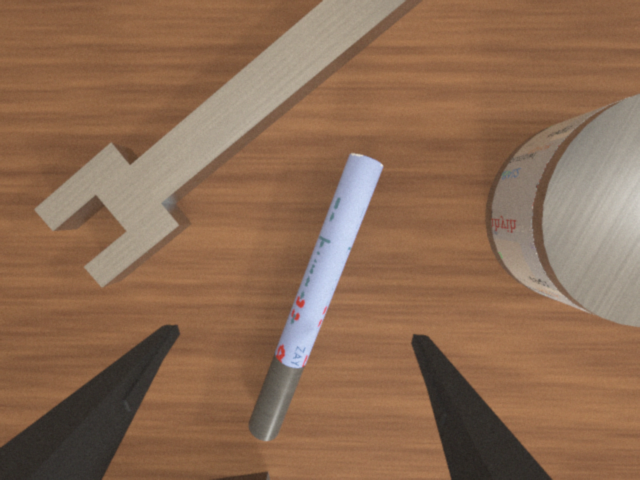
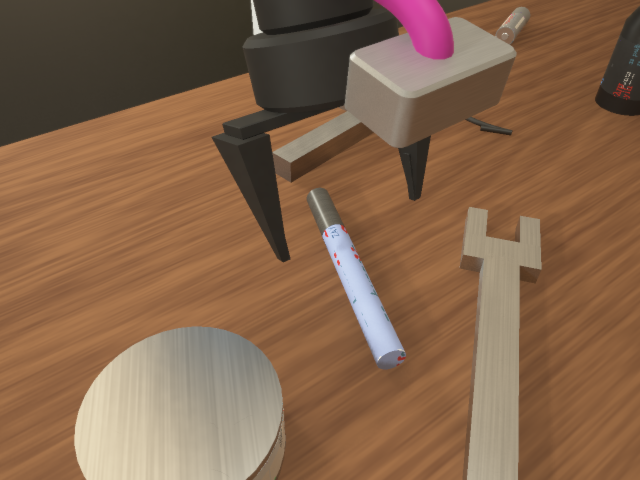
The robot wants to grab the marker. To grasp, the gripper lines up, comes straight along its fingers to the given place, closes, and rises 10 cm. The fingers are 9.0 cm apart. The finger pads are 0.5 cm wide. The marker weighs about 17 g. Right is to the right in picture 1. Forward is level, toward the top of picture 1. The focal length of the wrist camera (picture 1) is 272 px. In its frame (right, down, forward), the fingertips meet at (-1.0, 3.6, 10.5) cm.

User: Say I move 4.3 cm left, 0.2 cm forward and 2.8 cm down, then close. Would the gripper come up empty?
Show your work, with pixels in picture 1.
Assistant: Open fingertips: (123, 300) and (306, 307)
Their height above the table: 0.6 cm
Way in: a finger hits the marker at (305, 327).
Answer: Yes.

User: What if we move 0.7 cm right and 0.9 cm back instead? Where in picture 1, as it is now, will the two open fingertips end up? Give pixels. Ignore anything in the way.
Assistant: (198, 351) and (429, 361)

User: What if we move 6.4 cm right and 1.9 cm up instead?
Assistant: (347, 356) and (637, 368)
